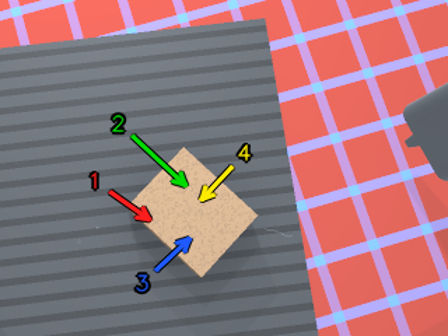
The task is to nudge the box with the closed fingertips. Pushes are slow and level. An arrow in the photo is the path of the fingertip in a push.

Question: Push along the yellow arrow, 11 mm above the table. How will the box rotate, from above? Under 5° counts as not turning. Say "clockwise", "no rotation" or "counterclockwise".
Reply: no rotation
